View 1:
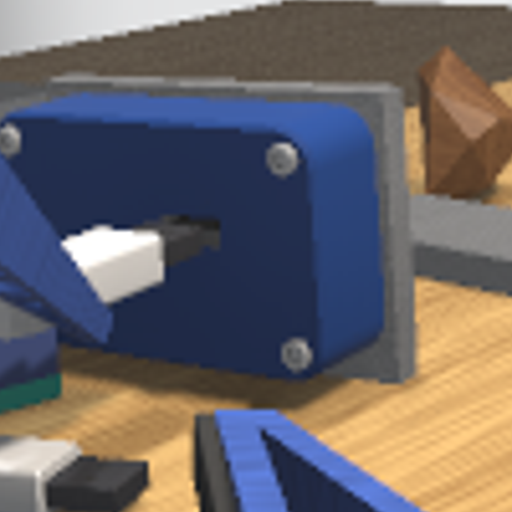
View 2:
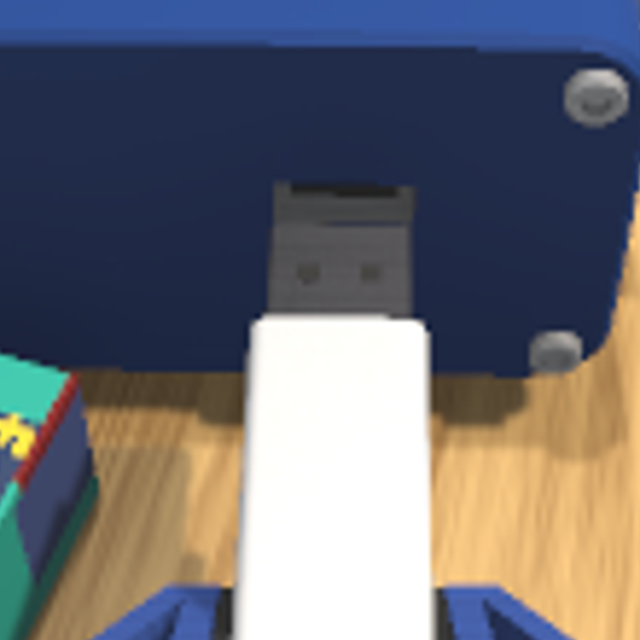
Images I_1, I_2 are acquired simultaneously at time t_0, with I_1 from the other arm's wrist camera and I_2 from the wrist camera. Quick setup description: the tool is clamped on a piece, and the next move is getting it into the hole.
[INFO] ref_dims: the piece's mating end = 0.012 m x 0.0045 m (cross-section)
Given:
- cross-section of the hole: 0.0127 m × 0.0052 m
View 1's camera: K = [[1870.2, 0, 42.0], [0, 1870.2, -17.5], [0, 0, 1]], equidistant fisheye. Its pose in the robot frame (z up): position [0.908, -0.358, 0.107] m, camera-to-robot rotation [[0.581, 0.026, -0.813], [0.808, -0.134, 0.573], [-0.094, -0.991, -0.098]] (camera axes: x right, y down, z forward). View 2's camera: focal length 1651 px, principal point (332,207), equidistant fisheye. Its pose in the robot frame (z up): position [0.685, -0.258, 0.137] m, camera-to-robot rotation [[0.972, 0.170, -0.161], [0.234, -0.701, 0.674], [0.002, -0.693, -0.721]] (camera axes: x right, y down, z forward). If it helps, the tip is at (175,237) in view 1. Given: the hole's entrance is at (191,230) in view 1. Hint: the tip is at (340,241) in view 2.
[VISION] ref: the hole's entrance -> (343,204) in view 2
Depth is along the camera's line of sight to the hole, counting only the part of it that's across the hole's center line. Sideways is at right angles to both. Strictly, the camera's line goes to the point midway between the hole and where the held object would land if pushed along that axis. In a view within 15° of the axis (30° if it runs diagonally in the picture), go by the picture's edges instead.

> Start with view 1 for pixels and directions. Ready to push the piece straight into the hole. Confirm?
Yes. It's lined up and straight, so guide it straight in.
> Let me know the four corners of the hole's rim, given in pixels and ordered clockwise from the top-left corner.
(161,213), (219,219), (221,248), (163,242)
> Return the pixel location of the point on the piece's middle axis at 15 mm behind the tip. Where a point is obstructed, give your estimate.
(119,259)
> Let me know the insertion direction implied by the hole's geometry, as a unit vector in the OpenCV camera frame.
[0.66, -0.14, 0.74]
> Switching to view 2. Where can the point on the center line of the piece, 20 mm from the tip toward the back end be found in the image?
(336,426)
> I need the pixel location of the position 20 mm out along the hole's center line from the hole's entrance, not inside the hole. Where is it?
(340,382)
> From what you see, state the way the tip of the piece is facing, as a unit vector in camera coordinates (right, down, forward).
[0.02, -0.72, 0.69]
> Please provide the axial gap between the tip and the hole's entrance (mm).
4.3
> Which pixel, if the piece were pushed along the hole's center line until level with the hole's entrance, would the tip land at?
(341,205)
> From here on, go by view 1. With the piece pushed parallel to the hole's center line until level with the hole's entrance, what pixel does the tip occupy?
(190,231)
